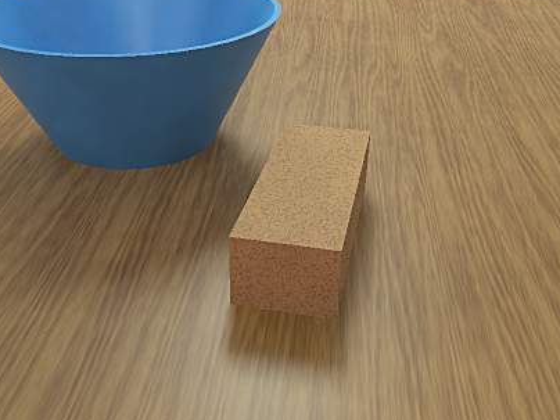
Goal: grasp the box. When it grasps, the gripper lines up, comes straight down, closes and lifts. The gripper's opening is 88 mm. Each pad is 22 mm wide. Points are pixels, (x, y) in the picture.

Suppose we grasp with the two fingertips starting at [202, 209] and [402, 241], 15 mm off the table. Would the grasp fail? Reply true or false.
false
